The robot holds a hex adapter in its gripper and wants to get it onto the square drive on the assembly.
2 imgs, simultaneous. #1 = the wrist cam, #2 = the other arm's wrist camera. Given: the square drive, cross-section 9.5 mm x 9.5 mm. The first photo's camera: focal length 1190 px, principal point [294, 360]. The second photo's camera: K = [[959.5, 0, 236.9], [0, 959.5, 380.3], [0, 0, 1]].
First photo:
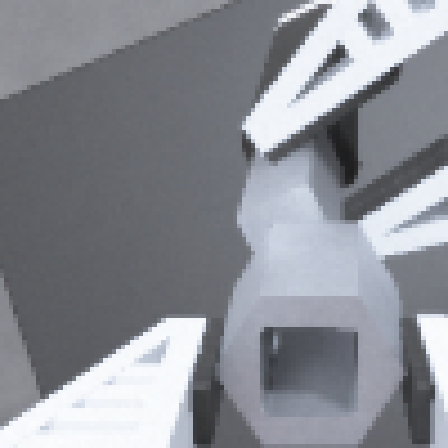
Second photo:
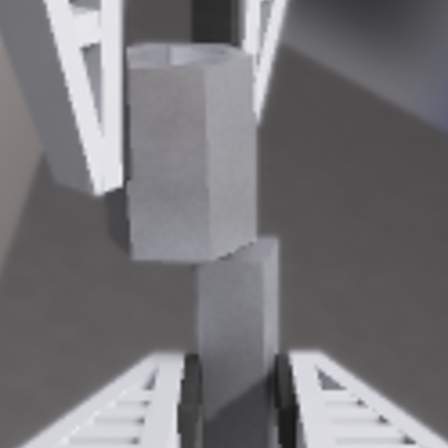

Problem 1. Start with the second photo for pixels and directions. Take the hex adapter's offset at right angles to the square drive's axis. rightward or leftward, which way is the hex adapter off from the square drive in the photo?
leftward
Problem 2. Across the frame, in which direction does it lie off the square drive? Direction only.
left
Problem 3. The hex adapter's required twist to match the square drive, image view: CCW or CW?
CCW
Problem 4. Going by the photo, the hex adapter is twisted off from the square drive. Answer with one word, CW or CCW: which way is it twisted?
CW
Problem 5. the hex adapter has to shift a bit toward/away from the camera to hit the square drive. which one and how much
toward, 1 mm
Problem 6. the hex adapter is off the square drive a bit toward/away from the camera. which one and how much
away, 1 mm
